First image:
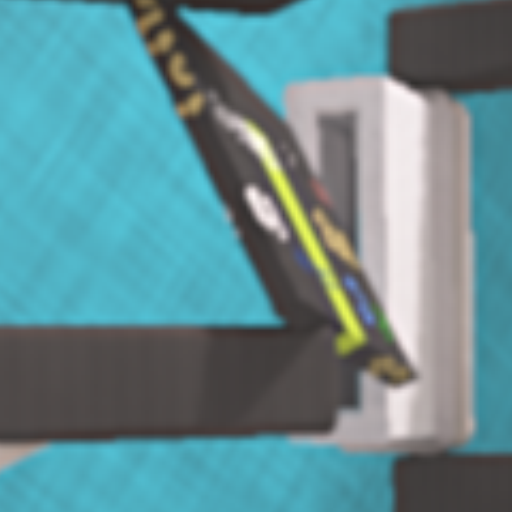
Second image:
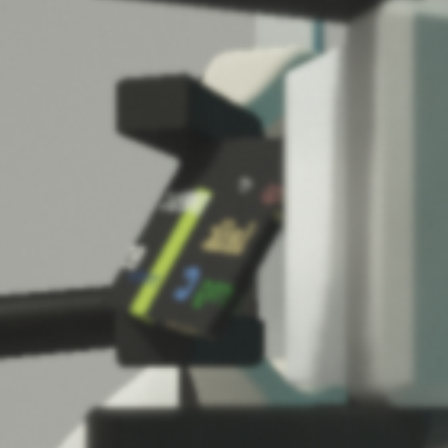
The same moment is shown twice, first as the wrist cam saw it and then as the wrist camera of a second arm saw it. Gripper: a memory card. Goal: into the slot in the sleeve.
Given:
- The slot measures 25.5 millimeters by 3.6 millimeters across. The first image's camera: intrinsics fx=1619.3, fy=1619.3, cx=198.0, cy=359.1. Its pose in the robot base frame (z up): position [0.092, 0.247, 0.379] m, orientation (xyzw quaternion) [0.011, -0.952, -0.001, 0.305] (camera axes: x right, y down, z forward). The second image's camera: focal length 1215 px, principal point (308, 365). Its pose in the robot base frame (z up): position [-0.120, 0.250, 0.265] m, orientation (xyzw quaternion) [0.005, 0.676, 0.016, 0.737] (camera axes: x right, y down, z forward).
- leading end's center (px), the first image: (342, 254)
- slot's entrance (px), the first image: (336, 260)
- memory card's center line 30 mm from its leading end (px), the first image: (218, 151)
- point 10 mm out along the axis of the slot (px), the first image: (295, 252)
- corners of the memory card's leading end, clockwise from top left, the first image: (268, 137), (290, 124), (419, 378), (396, 391)
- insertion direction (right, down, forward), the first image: [0.40, 0.01, 0.92]
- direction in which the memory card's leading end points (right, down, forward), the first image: [0.34, 0.16, 0.93]
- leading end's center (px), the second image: (267, 238)
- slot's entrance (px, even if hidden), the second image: (327, 230)
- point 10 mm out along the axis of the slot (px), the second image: (285, 239)
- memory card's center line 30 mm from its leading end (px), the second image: (159, 225)
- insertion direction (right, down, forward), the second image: [0.43, 0.00, -0.90]
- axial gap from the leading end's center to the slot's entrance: 0.008 m
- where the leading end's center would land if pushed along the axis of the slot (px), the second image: (298, 230)
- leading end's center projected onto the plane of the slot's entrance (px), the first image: (371, 261)
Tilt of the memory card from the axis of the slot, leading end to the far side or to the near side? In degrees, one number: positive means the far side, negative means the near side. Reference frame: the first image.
2
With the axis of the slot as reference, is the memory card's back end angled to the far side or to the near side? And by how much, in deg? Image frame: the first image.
near side, 2°
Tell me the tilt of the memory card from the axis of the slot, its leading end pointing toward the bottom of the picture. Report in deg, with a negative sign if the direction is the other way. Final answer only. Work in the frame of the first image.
9
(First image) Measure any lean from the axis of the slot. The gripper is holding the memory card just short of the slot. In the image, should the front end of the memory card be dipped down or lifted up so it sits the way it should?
up
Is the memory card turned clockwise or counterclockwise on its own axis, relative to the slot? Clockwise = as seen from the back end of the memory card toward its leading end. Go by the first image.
counterclockwise
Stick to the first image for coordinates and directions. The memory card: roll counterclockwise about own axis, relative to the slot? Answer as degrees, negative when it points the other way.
28
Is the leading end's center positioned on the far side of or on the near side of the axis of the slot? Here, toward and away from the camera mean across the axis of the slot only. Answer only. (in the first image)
near side
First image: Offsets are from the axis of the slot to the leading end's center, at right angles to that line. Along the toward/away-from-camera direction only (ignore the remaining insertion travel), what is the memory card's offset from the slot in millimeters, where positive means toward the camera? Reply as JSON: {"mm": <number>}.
{"mm": 3}
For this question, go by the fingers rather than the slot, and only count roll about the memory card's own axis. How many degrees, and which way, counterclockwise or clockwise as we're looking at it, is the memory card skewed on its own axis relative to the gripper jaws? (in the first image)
28 degrees counterclockwise
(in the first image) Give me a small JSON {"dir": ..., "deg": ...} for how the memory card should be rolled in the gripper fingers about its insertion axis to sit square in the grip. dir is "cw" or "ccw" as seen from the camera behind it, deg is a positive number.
{"dir": "cw", "deg": 28}
